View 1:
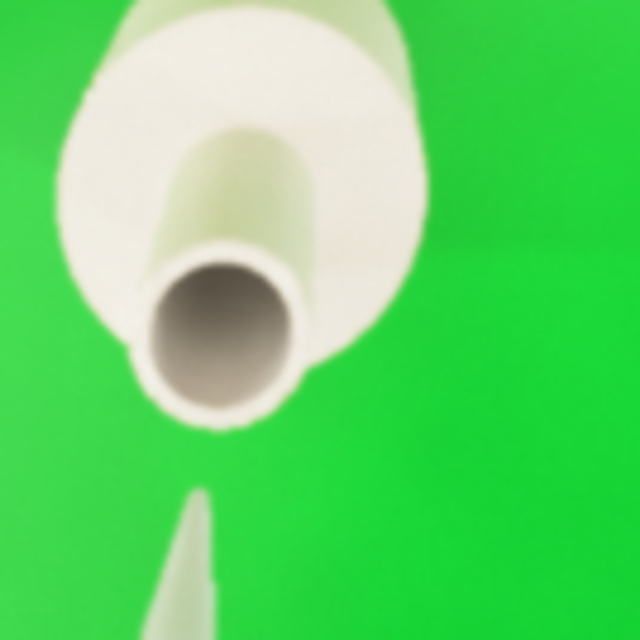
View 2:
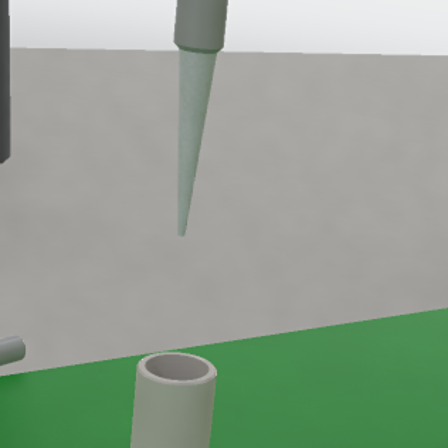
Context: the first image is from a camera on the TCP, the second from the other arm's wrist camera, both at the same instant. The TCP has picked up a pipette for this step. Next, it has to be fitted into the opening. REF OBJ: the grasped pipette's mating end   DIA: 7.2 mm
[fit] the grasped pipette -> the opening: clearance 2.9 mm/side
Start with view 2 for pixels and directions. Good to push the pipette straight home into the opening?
Yes. It's lined up and straight, so guide it straight in.
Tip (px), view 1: (198, 499)
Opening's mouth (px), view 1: (220, 335)
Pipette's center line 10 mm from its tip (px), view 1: (188, 567)
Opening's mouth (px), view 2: (177, 367)
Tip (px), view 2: (181, 235)
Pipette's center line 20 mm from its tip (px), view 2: (190, 135)
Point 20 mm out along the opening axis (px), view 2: (185, 274)
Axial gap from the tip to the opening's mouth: 28 mm
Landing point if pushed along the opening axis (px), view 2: (169, 366)
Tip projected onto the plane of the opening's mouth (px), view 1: (220, 353)
